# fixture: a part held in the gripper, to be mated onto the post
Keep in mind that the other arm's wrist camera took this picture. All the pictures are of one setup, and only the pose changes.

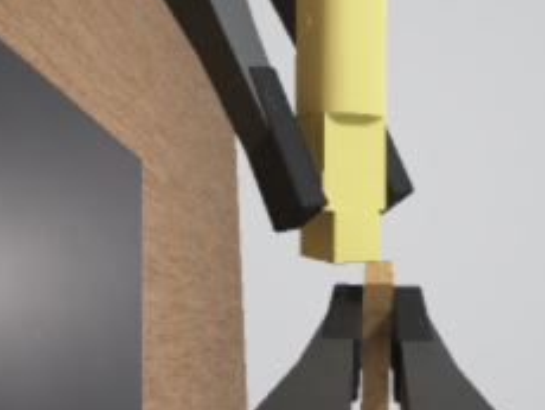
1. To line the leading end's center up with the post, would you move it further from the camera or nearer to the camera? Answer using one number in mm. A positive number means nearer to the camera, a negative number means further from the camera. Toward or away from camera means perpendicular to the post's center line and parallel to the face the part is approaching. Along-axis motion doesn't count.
0.1
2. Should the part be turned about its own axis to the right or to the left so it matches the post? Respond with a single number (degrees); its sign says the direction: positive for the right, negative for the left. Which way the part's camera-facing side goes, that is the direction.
-30.8
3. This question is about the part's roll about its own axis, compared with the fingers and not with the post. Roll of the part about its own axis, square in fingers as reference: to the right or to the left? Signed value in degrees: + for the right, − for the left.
-11.8
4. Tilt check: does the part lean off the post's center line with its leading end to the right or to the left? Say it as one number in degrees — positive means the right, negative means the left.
0.6
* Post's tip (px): [378, 271]
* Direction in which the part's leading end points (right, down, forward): [-0.01, 1.00, -0.01]

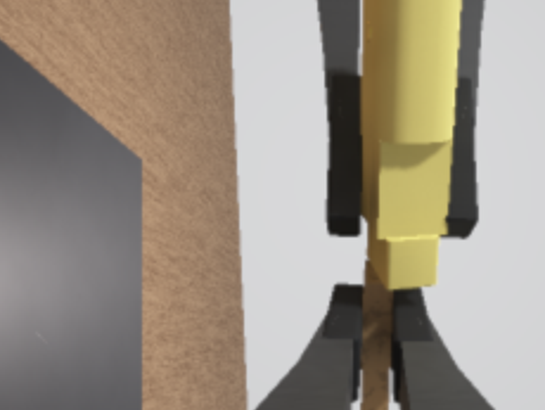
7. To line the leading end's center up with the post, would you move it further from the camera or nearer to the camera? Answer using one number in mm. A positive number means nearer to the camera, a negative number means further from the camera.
-0.6
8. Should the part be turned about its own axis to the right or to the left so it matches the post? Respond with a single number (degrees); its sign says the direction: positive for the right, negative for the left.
-15.1
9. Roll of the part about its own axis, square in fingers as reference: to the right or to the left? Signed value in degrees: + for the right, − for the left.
13.5
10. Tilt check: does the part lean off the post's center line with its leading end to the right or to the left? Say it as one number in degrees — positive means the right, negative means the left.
0.0
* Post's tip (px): [378, 271]
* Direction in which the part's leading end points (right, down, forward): [-0.02, 0.95, 0.30]

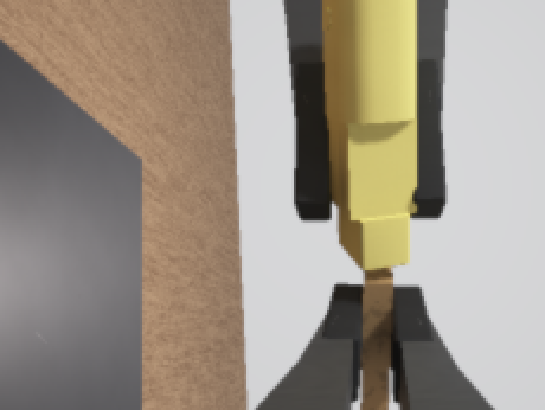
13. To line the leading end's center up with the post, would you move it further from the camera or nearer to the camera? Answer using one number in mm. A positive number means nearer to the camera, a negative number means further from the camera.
2.1
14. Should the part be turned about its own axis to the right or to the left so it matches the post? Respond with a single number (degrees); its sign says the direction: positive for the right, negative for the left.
-19.9
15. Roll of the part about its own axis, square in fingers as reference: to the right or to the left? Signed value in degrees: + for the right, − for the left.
18.3
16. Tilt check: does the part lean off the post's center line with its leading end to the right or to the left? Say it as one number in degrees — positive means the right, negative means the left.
2.4
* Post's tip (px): [378, 271]
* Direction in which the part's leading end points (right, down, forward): [0.02, 0.96, 0.27]

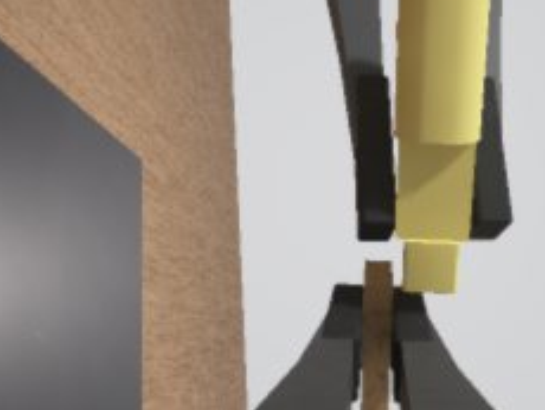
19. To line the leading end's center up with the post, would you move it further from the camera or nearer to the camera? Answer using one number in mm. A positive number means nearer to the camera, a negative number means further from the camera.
-3.2
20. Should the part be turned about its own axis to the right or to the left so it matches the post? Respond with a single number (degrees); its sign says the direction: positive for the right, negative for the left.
2.9
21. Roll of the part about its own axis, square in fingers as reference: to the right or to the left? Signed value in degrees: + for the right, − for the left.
-9.9
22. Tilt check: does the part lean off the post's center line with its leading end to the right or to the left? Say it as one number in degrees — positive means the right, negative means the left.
0.0
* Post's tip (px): [378, 271]
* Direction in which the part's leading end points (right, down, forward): [-0.02, 0.96, 0.29]

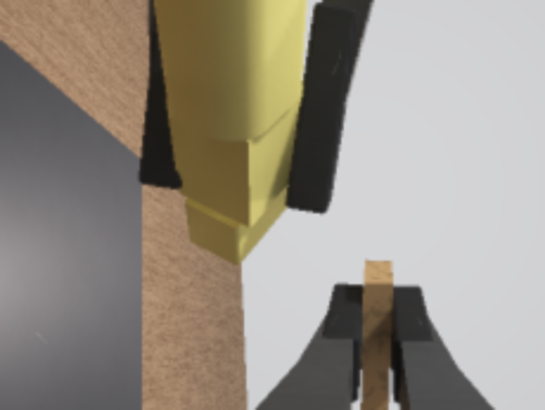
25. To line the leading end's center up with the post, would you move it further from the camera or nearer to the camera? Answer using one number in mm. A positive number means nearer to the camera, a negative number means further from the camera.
-12.8
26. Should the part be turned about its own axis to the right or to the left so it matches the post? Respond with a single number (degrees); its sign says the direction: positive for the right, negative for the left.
22.9
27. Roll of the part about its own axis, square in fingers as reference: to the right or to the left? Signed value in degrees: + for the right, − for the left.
-20.2
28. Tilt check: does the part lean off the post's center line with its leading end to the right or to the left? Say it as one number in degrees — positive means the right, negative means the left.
-3.6
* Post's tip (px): [378, 271]
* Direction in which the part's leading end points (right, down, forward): [-0.12, 0.68, 0.72]

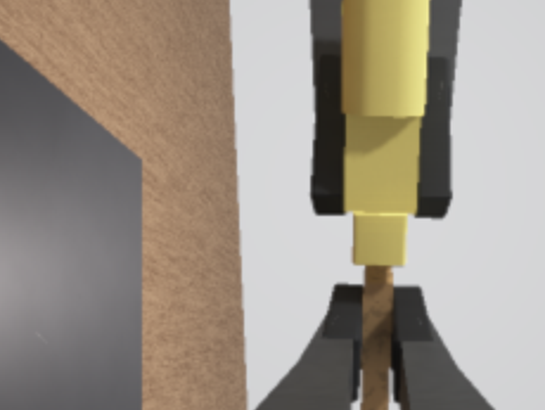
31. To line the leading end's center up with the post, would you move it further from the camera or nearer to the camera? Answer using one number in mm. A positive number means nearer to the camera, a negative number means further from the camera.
0.0
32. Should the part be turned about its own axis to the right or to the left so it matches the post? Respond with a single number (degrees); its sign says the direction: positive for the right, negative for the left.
0.0
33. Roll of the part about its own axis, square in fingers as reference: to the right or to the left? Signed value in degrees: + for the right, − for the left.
0.0
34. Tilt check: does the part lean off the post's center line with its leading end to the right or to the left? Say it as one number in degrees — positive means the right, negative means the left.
0.0
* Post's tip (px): [378, 271]
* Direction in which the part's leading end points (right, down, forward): [-0.02, 0.97, 0.25]

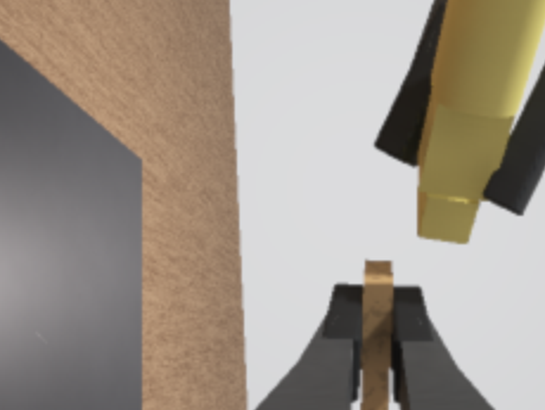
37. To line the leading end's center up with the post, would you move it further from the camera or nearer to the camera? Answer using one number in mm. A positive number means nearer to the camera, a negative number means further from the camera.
5.2
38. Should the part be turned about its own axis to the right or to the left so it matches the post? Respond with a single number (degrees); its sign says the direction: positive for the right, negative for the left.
0.7
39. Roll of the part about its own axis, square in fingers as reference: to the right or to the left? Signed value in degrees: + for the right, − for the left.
29.6
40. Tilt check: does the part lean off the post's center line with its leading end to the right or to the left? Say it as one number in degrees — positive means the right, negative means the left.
-8.4
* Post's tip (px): [378, 271]
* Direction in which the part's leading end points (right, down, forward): [-0.14, 0.82, 0.56]

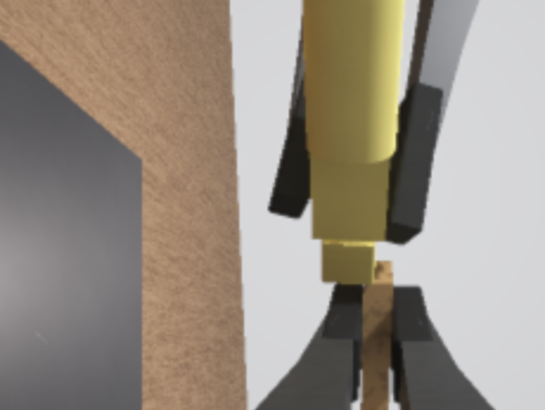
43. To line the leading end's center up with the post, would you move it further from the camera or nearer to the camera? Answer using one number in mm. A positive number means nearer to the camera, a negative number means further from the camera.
0.1
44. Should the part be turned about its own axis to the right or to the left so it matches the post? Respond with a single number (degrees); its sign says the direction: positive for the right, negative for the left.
0.5
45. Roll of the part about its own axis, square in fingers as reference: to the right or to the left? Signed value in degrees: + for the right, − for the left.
-1.7
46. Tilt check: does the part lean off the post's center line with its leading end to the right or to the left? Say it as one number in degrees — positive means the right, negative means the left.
-0.5
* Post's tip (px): [378, 271]
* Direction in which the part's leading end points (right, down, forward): [-0.02, 0.82, 0.58]
